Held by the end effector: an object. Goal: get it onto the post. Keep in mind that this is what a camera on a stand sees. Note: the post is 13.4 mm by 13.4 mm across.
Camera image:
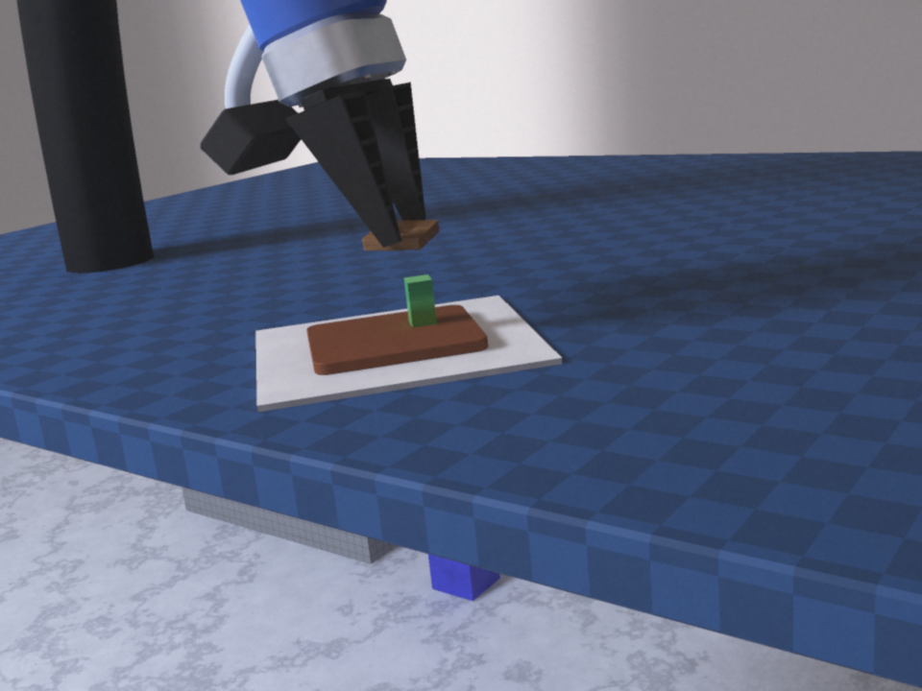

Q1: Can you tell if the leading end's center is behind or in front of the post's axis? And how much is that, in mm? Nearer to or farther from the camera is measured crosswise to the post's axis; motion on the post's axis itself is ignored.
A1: Hard to tell from this view: probably between 7.0 mm in front and 4.0 mm behind. A closer look or another angle would help.
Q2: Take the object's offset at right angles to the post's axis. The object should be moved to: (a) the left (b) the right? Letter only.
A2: b
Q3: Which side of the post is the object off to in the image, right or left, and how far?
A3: Left, 5.9 mm
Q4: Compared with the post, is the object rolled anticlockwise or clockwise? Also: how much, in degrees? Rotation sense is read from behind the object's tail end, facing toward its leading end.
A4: Clockwise, 29°
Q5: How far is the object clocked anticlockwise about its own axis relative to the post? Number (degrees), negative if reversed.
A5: -29
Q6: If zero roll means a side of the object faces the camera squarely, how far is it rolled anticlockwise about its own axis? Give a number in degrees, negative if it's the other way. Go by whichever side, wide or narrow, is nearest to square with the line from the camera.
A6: -23
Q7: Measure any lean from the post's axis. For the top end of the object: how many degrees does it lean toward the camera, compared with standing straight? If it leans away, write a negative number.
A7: +6°
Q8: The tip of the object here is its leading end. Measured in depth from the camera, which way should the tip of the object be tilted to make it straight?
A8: Toward the camera
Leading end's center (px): [402, 240]
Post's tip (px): [417, 278]
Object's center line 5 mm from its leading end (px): [401, 231]
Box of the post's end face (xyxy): [403, 274, 432, 283]
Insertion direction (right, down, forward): [0.10, 0.95, 0.29]
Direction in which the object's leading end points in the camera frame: [0.11, 0.92, 0.39]
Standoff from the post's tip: 21.6 mm
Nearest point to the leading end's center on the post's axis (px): [413, 239]
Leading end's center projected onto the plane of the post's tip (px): [407, 280]
